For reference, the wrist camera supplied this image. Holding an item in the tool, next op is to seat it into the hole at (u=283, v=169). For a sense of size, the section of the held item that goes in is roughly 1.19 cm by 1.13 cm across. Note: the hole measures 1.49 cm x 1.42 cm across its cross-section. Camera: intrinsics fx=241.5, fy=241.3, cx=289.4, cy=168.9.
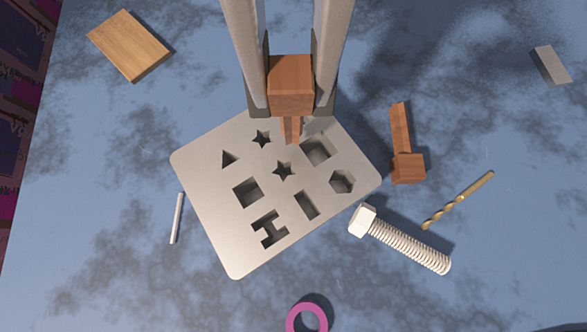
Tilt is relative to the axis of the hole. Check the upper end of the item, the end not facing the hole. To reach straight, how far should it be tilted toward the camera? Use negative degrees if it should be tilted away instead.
-2°

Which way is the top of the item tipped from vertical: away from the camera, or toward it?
toward

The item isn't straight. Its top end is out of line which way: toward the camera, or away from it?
toward

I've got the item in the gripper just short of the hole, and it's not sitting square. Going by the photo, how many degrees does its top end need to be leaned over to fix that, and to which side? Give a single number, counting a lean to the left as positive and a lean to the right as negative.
2°

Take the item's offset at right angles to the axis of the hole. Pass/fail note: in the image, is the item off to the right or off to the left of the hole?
Off to the right

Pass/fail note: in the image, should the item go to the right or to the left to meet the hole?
To the left

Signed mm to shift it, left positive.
8.0 mm

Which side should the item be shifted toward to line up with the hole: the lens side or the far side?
the lens side
